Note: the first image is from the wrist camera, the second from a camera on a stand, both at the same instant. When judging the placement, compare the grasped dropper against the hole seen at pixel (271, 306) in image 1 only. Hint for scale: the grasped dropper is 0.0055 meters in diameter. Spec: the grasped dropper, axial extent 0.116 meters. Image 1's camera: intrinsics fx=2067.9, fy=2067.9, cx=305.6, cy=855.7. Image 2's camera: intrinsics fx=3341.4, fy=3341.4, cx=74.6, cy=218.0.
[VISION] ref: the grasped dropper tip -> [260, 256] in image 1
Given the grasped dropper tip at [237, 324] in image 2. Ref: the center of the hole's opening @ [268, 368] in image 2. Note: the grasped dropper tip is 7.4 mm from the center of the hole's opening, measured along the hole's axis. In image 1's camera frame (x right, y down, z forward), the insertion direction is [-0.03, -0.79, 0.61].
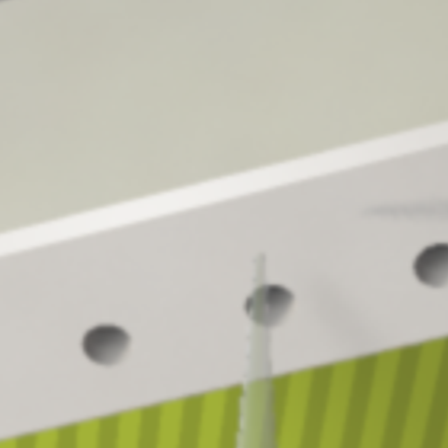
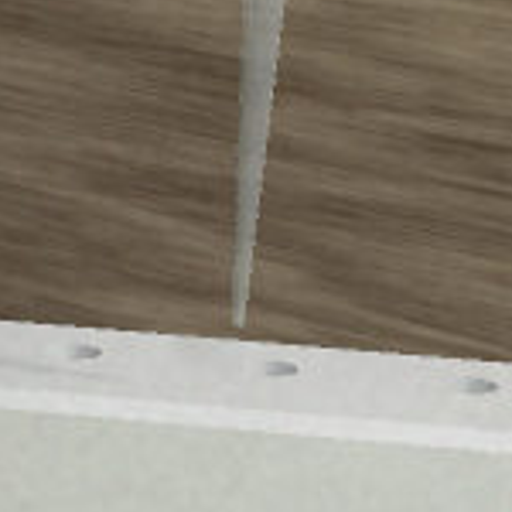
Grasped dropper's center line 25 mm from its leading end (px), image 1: [257, 408]
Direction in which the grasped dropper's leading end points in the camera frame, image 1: [0.00, -0.79, 0.61]
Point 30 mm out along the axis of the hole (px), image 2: [285, 72]
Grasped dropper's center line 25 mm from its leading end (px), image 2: [258, 68]
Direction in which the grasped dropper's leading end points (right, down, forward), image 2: [-0.07, 0.97, 0.23]
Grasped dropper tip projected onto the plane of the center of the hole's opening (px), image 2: [233, 399]
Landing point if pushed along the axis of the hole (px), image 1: [259, 215]
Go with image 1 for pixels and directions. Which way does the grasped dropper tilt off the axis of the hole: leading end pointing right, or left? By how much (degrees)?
Right, 1 degree
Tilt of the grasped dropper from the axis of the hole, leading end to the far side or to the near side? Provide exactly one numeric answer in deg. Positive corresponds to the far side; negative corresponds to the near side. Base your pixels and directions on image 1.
0
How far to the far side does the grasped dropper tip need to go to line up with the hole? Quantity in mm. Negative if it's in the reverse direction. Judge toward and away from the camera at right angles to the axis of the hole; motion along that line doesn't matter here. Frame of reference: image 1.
12.2
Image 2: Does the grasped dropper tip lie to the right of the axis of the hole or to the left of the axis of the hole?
Left
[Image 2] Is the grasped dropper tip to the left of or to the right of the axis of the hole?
Left
